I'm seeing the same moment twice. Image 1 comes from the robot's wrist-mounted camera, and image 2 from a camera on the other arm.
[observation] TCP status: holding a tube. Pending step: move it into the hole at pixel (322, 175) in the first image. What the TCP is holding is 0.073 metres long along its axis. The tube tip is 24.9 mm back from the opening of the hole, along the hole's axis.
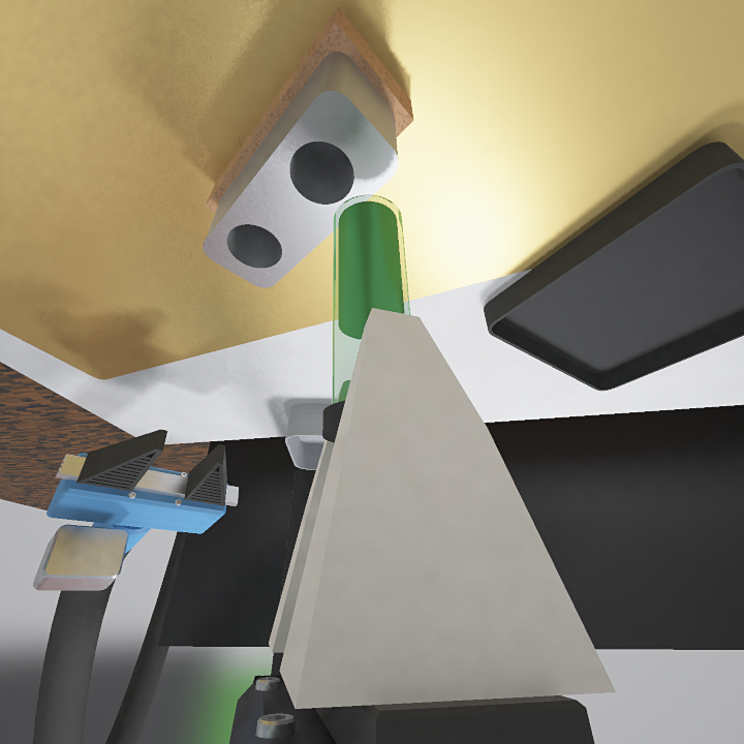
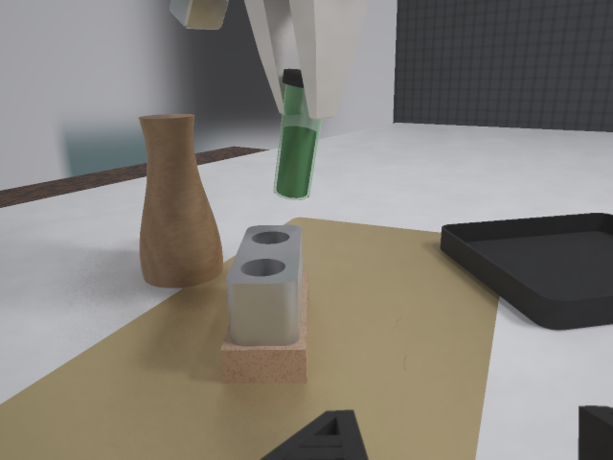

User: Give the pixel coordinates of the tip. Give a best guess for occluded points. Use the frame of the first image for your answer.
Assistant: x=367, y=220
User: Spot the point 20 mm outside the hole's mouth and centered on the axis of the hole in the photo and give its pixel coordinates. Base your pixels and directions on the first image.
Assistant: x=317, y=206
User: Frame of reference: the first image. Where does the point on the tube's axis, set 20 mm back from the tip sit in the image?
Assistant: x=369, y=268
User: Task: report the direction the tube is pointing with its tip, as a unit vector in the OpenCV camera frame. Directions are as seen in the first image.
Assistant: [-0.04, -0.92, 0.39]
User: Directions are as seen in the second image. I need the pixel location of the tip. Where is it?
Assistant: x=291, y=193
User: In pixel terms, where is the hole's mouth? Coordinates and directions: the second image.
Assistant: x=270, y=237
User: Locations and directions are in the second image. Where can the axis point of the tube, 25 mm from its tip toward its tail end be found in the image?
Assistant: x=296, y=155
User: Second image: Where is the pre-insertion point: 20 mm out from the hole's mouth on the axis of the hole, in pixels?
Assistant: x=269, y=206
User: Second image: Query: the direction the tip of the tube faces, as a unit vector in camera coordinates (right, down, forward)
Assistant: [-0.14, 0.90, 0.42]
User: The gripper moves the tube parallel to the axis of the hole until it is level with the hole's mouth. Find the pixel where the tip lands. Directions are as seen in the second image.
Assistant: x=292, y=231
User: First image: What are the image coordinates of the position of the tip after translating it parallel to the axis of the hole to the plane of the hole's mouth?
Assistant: x=368, y=179
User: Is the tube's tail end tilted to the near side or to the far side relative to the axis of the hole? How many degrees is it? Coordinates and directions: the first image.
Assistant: 11° to the far side
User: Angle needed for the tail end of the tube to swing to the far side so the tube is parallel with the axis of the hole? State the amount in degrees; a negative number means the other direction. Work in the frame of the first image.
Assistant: -11
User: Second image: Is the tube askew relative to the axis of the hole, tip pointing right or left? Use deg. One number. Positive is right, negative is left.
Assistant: -9
